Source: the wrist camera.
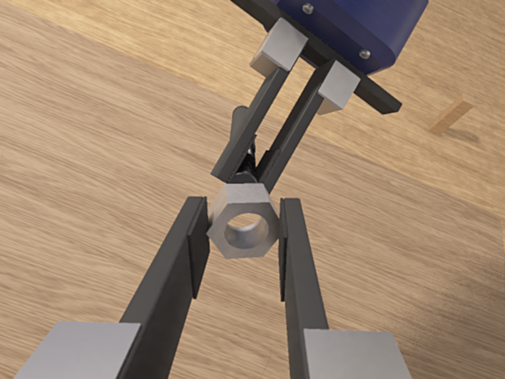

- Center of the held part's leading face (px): (241, 210)
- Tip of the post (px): (242, 187)
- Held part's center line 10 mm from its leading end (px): (245, 225)
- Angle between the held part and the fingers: 14°
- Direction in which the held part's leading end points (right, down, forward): [-0.16, -0.51, 0.85]
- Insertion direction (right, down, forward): [-0.03, -0.43, 0.90]
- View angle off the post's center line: 25°
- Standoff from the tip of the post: 27 mm
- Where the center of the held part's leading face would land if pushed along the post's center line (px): (242, 182)
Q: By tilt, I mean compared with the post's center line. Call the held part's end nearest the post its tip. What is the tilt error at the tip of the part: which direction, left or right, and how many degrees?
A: Left, 7°
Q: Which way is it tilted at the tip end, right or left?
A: left
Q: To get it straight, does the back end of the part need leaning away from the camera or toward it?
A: Toward the camera
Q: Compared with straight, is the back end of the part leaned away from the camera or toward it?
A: Away from the camera
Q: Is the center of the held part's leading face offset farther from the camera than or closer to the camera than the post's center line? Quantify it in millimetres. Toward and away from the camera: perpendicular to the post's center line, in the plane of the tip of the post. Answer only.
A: Closer, 3 mm
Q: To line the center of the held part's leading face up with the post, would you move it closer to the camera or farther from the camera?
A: Farther
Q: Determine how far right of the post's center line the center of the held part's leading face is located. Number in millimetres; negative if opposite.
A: 0
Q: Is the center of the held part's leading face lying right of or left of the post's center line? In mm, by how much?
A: 0 mm
